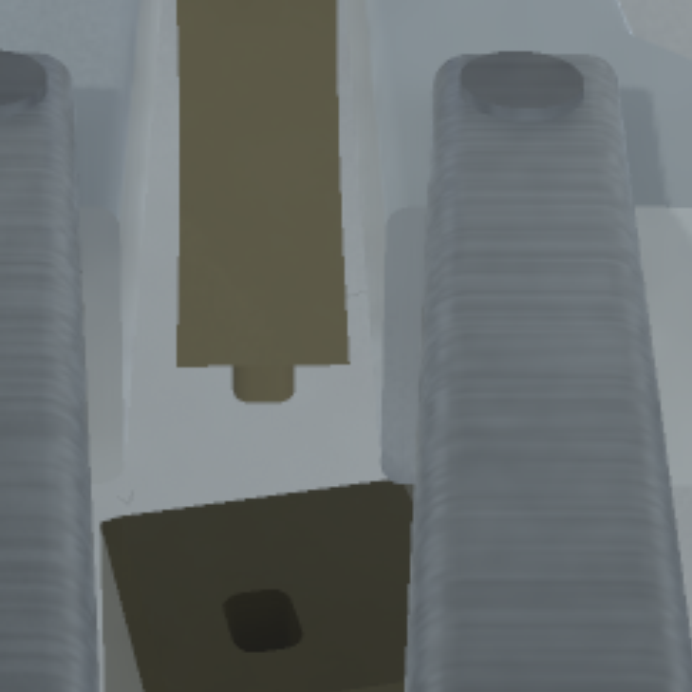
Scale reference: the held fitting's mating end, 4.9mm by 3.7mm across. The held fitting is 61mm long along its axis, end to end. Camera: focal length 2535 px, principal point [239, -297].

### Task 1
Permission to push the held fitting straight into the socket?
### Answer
No. Twist the held fitting 12.5° counterclockwise, as seen from its back end. Then guide it straight in.
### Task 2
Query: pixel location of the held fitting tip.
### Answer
[263, 379]
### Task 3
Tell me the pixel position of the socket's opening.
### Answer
[262, 620]
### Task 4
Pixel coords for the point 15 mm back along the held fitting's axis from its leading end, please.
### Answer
[260, 157]
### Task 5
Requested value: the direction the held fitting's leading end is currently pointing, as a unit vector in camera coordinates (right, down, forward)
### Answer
[0.02, 0.95, 0.33]
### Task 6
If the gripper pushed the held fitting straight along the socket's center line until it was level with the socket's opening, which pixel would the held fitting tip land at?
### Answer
[264, 618]
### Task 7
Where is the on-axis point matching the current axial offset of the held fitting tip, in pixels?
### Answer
[262, 381]
